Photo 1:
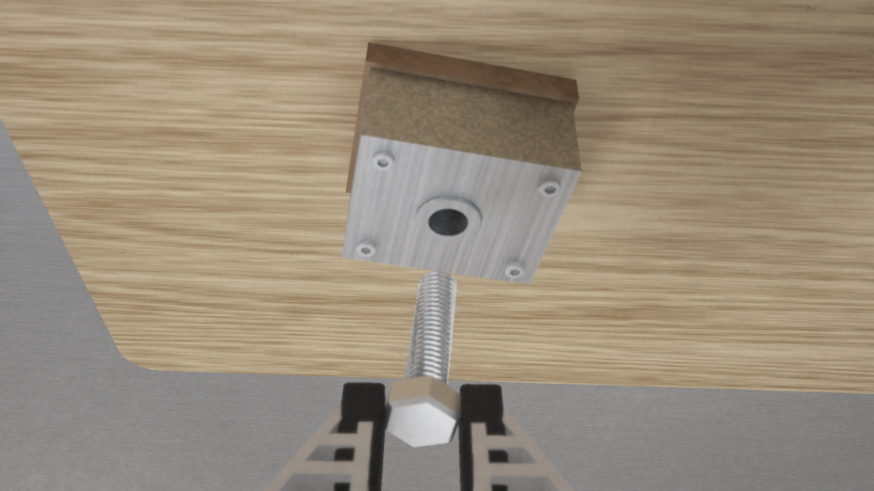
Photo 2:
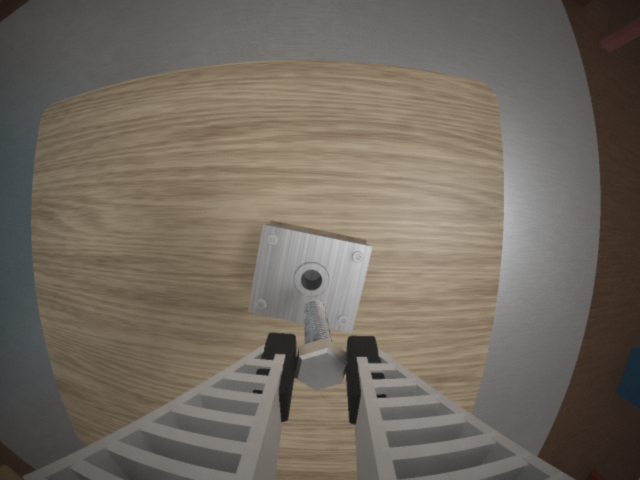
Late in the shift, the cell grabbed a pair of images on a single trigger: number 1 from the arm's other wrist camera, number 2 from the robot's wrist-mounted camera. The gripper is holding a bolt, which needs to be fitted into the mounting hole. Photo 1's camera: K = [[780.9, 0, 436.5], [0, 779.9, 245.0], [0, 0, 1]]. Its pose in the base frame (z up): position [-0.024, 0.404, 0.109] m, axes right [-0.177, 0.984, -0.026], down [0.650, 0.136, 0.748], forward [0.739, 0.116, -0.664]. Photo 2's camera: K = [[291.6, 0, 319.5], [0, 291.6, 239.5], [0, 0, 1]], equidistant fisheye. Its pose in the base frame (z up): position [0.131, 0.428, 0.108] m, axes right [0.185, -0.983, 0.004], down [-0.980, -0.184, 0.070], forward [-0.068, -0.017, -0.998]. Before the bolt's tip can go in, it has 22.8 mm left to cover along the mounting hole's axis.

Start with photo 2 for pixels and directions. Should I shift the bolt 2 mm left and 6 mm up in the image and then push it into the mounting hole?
No. Tilt the bolt's tail end 3.3° left and 9.1° up in the image, pivoting on its tip. Then make that move, and slide it straight in.
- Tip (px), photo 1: [438, 284]
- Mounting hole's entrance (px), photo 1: [448, 222]
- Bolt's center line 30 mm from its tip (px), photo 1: [424, 398]
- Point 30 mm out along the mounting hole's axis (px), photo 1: [445, 329]
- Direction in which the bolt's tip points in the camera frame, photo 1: [0.08, -0.63, 0.77]
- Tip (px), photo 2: [314, 308]
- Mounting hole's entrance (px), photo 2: [311, 280]
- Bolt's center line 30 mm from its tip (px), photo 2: [319, 358]
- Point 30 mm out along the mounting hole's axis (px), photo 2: [309, 298]
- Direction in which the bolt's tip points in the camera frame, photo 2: [-0.06, -0.23, 0.97]
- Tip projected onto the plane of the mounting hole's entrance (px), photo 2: [315, 293]
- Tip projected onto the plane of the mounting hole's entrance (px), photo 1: [440, 205]
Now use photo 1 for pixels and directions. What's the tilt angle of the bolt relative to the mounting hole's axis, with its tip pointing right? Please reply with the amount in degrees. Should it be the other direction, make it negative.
3.4
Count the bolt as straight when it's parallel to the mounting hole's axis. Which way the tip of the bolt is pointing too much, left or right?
It points too much to the right.
